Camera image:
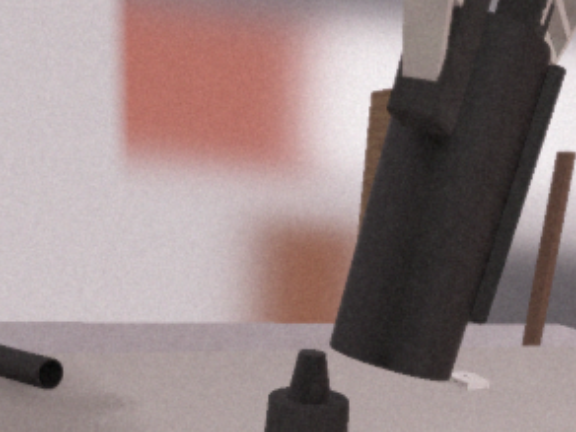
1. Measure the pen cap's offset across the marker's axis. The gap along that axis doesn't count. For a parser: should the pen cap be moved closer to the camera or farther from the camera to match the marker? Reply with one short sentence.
It should be moved farther from the camera.
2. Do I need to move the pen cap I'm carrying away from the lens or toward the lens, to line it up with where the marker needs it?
I need to move it away from the lens.
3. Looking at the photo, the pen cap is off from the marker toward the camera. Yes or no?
Yes
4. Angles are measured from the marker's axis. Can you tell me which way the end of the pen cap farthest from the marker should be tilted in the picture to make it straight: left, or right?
Left
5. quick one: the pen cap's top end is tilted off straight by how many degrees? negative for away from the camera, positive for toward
-5.9°
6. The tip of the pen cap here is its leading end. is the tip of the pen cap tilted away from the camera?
no
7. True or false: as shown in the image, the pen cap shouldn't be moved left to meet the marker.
False
